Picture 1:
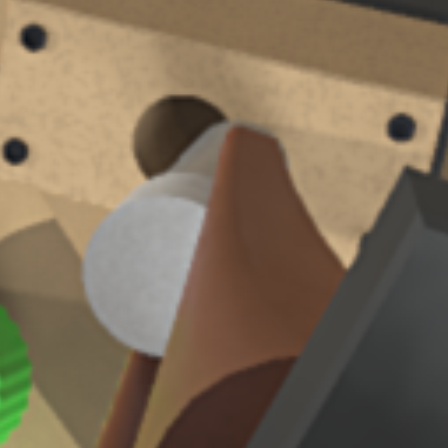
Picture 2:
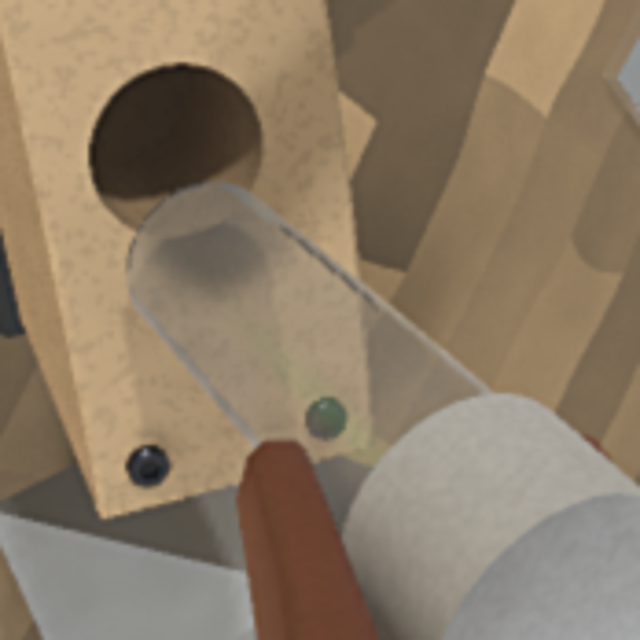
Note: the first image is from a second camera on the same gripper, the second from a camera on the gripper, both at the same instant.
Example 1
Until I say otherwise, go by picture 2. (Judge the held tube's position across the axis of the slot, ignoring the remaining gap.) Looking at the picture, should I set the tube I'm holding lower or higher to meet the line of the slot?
higher

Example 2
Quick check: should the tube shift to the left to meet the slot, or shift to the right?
It should shift to the left.

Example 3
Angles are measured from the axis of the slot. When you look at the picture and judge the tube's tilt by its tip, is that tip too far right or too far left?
The tip is too far left.

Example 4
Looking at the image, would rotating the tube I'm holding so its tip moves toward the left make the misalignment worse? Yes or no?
Yes
